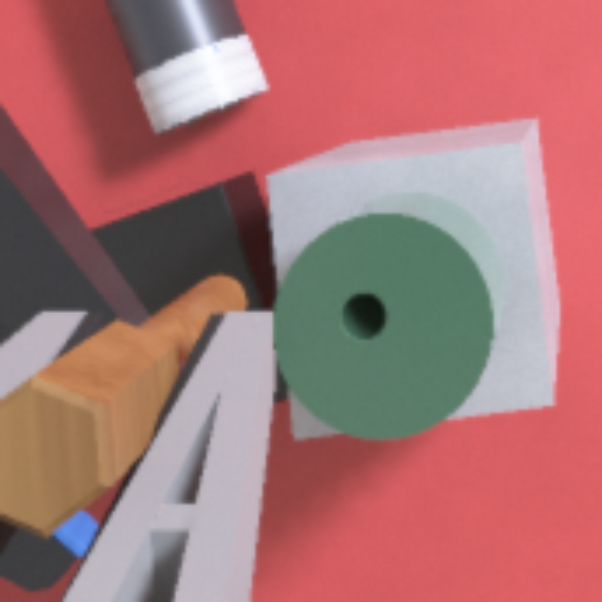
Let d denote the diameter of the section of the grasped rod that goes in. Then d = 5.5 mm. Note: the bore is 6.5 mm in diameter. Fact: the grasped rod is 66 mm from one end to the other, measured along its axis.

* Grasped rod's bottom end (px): [218, 303]
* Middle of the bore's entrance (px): [363, 316]
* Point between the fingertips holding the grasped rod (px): [159, 347]
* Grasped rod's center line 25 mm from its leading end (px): [171, 343]
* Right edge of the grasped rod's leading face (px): [246, 303]
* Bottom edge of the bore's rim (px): [363, 340]
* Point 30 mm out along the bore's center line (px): [329, 358]
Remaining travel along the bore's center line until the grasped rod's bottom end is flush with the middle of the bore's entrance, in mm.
Can't tell exactly from nearly end-on: roughly 58 to 81 mm. A side view would help.
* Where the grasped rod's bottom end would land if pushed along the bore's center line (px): [329, 226]
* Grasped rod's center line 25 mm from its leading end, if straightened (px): [148, 352]
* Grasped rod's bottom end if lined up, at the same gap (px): [266, 436]
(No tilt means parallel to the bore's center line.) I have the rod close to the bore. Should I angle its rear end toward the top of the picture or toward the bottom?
Bottom
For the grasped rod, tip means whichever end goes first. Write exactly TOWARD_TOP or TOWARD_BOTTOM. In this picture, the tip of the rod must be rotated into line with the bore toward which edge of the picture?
TOWARD_TOP
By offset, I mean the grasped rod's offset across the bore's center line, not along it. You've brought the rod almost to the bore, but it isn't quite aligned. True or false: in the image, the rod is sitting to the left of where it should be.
True
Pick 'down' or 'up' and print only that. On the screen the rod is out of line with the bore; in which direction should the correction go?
down
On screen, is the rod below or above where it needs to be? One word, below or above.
above
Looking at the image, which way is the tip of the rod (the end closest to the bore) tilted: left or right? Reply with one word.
left
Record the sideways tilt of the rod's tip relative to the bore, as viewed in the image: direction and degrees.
Left, 4°
